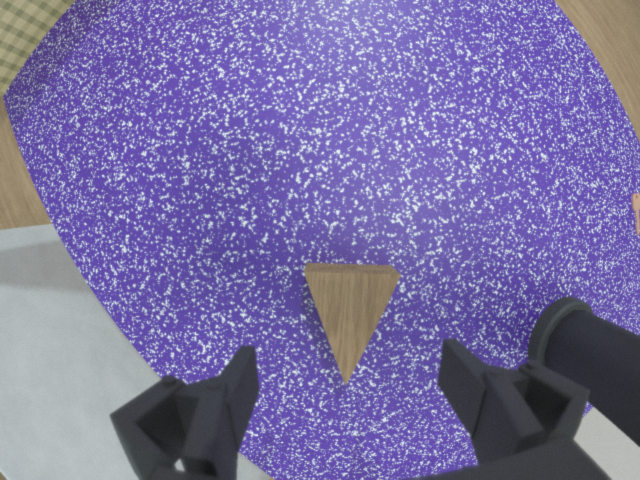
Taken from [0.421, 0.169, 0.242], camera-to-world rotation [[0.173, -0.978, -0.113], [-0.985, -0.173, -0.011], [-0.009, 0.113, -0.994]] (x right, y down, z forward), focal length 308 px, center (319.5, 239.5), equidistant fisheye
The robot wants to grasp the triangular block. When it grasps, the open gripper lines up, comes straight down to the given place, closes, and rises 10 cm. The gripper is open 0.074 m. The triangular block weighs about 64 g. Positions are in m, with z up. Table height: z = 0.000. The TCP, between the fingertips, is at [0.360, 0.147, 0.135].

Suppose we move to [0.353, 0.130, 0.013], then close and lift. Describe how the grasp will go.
It's held firmly, and lifts cleanly.

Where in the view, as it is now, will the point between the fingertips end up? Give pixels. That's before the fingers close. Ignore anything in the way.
[356, 300]
